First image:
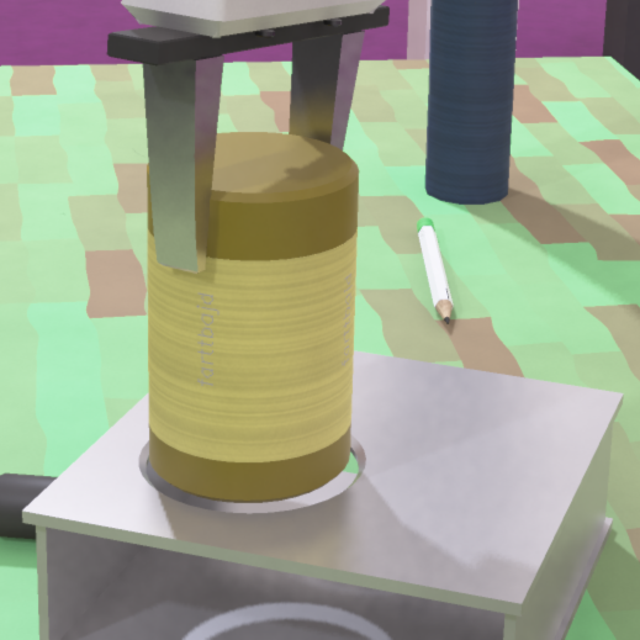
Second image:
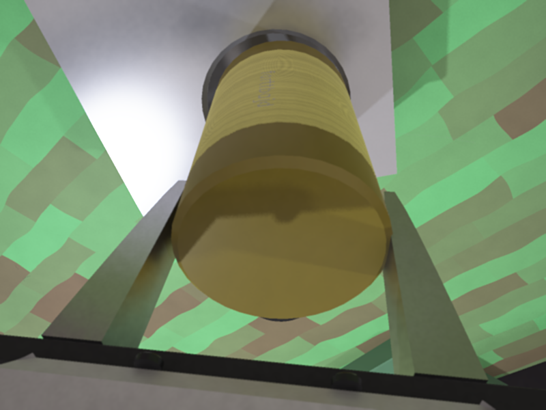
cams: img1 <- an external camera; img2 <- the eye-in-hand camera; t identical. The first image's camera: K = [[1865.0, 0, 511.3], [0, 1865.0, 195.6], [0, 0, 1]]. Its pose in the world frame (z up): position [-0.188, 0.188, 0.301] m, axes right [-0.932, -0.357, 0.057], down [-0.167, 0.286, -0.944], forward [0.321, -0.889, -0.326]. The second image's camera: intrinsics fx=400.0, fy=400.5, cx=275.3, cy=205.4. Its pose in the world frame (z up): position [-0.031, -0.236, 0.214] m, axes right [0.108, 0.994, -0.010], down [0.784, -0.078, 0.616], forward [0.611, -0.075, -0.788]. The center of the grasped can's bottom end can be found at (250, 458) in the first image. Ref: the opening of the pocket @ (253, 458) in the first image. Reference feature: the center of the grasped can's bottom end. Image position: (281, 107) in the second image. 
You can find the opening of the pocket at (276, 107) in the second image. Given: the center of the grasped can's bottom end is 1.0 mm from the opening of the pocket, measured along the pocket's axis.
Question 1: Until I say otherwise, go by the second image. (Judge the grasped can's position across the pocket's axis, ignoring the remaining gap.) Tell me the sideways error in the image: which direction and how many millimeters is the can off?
Right, 2.3 mm
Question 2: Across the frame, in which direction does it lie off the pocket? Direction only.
right
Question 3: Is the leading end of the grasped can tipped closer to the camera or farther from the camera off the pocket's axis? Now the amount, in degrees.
0.0°
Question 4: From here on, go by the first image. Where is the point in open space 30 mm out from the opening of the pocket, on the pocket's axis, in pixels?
(254, 363)
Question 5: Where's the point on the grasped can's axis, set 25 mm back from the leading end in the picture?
(251, 379)
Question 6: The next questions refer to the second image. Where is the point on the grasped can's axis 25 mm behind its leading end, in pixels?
(281, 134)
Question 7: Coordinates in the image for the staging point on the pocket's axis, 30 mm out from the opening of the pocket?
(275, 141)
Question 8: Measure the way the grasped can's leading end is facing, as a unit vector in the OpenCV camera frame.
[0.01, -0.62, 0.79]
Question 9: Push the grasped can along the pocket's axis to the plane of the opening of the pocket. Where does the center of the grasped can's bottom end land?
(281, 106)
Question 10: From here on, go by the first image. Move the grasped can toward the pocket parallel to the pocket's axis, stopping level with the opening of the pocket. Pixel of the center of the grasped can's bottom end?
(250, 461)
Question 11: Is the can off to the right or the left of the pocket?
It's off to the left.
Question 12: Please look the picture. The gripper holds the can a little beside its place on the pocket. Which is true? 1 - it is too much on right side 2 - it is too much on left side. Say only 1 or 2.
2
